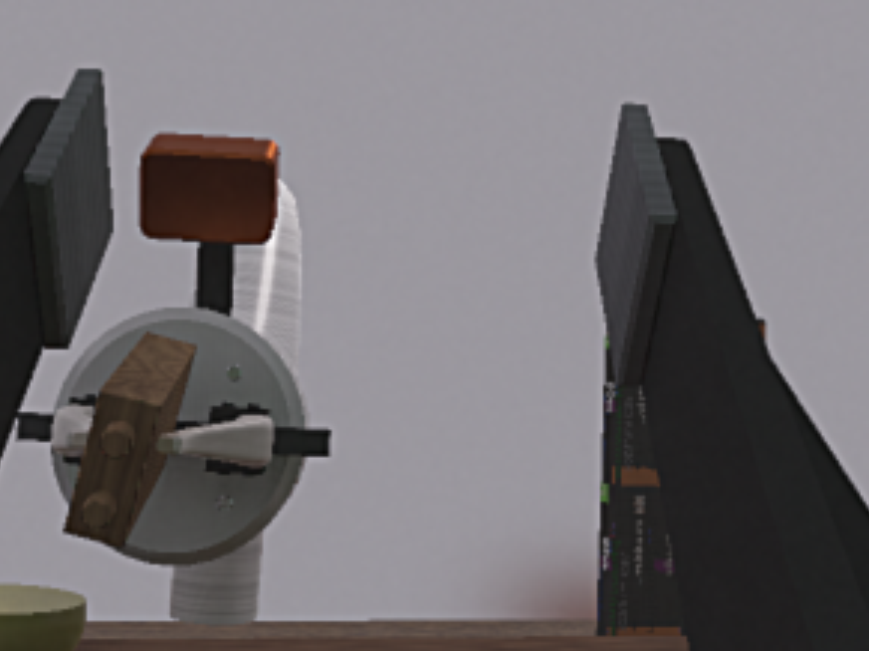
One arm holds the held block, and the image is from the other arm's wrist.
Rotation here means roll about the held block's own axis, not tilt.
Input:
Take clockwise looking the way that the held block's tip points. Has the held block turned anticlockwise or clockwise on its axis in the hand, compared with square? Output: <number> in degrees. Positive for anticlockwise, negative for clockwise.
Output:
12
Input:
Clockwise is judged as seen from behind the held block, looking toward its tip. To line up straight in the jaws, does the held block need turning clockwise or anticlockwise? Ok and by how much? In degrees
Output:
Clockwise, 12 degrees
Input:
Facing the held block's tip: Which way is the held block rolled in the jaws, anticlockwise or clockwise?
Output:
Clockwise
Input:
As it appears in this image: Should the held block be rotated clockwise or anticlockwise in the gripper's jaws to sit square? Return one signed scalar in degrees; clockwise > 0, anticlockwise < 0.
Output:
-12
